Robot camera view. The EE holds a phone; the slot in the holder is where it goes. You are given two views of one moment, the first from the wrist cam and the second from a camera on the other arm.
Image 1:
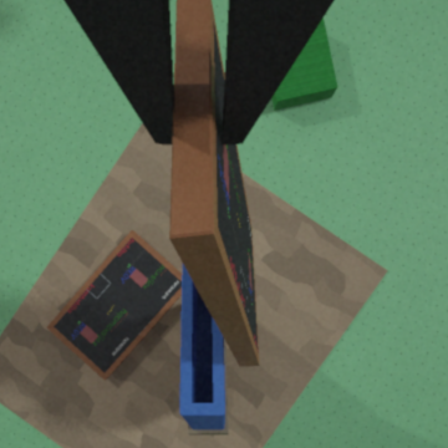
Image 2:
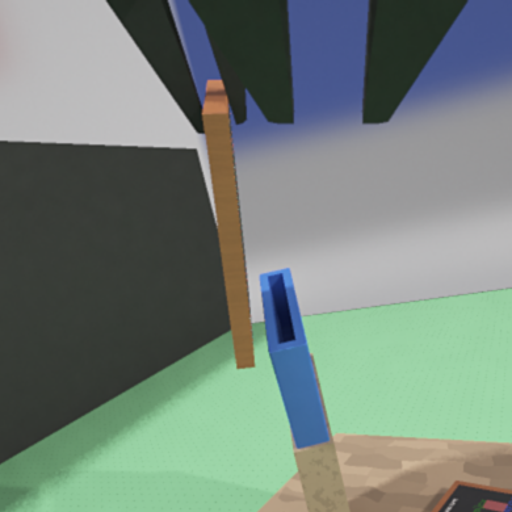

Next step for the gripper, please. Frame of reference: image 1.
Swing the phone's rear end 9 degrees right, pivoting on its tip. Move the phone 21 mm left and 16 mm to the near side. Then push it straight in.
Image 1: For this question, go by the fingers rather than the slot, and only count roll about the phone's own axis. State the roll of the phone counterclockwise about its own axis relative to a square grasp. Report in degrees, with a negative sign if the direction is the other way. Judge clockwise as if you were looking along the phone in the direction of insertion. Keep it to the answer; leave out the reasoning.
0
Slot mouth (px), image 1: x=202, y=325
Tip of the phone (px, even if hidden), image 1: x=246, y=293
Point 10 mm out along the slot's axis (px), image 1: x=201, y=318
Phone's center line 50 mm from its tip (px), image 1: x=232, y=242
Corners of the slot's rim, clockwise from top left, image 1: x=192, y=257, x=211, y=257, x=213, y=403, x=191, y=403
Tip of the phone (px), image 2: x=243, y=327
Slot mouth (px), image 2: x=280, y=304
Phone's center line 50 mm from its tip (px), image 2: x=233, y=241
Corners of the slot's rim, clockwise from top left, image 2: x=267, y=276, x=282, y=272, x=295, y=340, x=277, y=344
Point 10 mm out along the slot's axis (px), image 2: x=276, y=290
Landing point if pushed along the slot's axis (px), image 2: x=244, y=329
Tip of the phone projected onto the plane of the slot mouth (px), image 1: x=246, y=294
